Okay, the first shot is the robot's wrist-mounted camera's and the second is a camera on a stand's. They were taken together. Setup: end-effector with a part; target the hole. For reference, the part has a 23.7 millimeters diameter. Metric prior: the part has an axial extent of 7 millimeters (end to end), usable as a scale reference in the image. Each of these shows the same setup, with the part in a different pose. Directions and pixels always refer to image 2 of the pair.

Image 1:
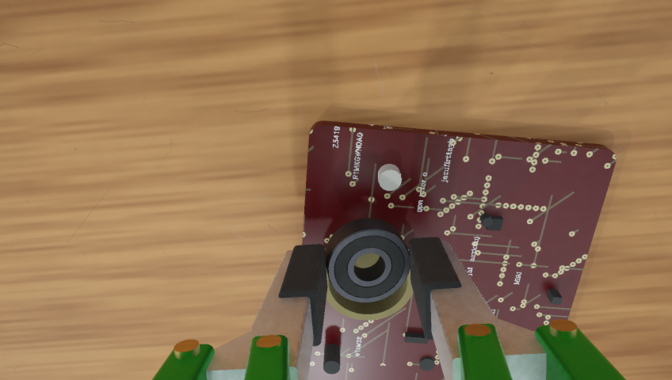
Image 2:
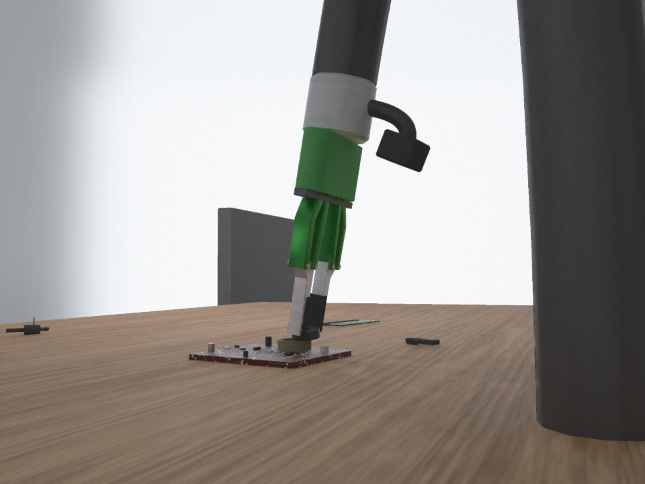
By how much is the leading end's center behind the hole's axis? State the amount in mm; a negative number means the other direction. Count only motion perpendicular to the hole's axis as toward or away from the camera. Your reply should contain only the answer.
-4
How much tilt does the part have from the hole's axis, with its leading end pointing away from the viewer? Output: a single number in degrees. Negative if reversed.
+8.1
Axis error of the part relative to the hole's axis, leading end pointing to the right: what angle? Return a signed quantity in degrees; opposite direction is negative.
+3.5

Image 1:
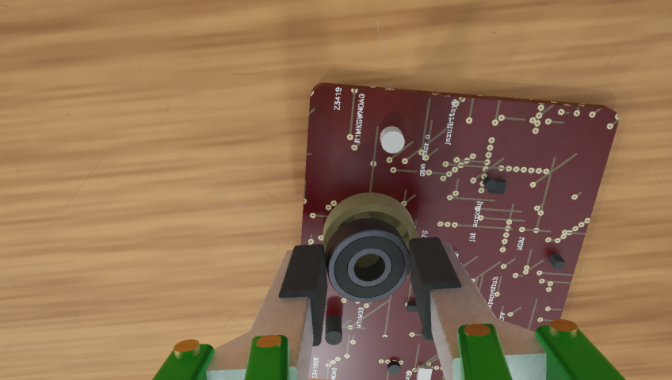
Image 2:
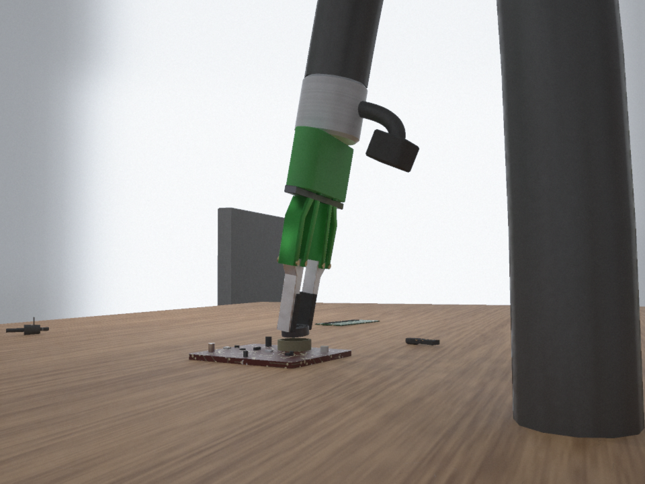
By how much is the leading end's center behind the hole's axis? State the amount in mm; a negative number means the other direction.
+2
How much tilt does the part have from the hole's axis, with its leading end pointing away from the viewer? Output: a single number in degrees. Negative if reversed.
+5.9
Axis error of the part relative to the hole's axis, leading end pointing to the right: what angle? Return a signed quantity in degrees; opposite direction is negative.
+3.9

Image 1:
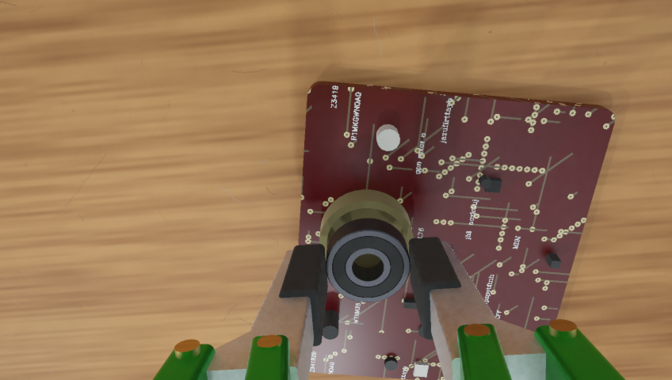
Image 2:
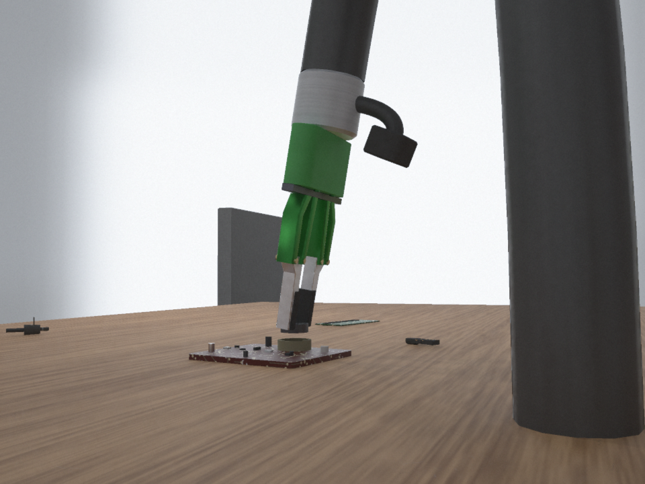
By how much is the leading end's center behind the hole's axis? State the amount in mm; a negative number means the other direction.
0
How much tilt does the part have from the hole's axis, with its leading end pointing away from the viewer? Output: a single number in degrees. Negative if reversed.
0.0
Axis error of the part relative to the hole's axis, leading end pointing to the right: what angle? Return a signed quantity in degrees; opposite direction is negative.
-0.1

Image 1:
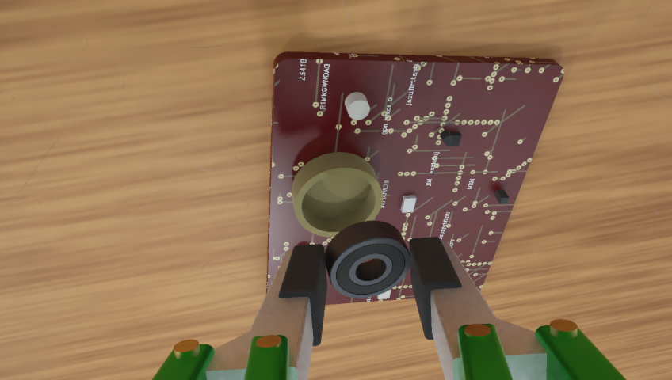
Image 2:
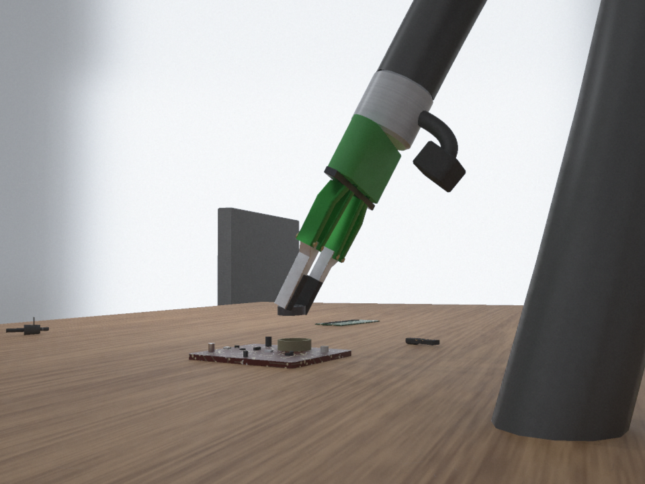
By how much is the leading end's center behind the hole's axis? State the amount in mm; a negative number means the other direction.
-3
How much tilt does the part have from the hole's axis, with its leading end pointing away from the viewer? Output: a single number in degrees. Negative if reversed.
+2.5
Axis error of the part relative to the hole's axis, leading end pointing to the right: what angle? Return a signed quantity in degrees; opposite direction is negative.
+0.9

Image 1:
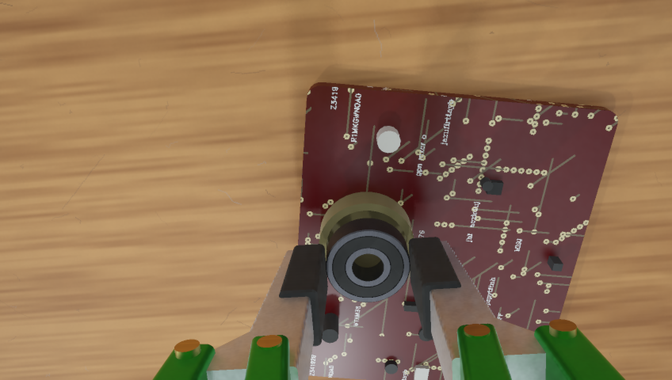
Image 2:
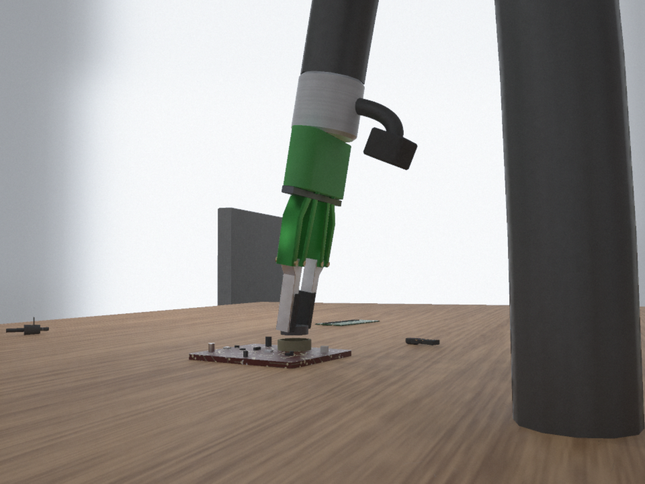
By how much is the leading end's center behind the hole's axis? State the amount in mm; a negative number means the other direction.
0
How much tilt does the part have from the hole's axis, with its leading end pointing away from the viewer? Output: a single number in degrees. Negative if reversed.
0.0
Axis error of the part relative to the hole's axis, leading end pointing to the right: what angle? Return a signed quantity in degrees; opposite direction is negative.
0.0
